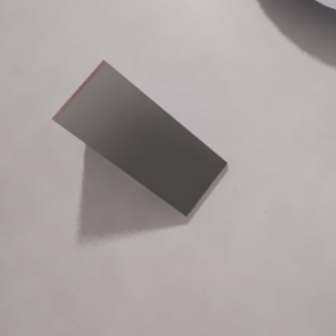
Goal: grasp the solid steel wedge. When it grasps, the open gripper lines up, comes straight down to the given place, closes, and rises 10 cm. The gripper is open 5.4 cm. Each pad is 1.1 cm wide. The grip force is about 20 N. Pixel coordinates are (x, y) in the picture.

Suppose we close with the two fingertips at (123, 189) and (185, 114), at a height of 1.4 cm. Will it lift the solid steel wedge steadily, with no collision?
Yes
